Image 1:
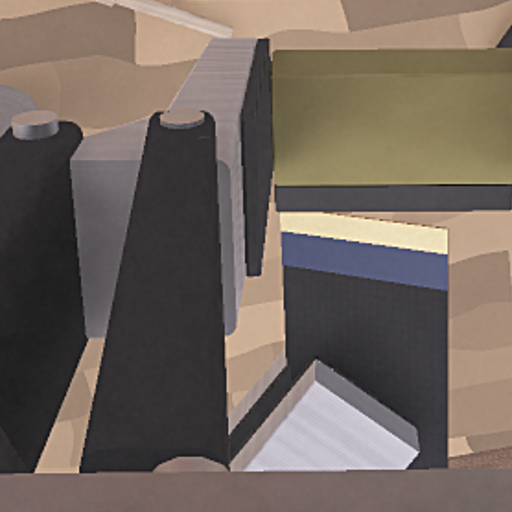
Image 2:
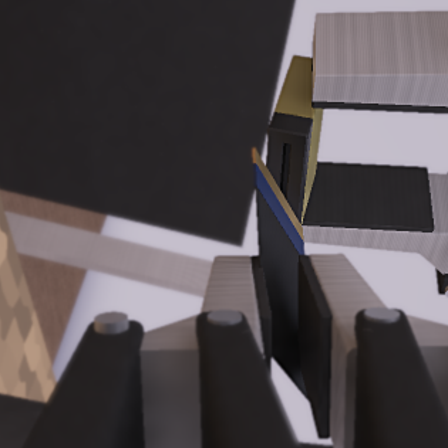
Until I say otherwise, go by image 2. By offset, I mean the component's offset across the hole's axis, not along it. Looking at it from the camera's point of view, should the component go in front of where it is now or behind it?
behind

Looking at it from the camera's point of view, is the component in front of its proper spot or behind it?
front

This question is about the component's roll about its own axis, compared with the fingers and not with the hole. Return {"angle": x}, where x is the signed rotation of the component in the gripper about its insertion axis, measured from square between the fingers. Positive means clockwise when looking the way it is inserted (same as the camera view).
{"angle": -23}

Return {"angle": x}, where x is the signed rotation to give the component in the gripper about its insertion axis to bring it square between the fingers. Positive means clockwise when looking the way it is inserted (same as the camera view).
{"angle": 23}

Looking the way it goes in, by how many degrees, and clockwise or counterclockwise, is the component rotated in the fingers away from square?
It's rotated 23° counterclockwise away from square.

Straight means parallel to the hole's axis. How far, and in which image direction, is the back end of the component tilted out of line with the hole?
16° to the right

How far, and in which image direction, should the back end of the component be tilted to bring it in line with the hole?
16° to the left

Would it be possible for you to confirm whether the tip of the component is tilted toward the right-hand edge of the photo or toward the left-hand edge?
It is tilted toward the left-hand edge.

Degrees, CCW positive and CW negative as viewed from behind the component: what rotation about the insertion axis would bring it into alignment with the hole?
-23°

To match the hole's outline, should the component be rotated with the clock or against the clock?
with

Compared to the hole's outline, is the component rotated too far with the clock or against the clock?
against
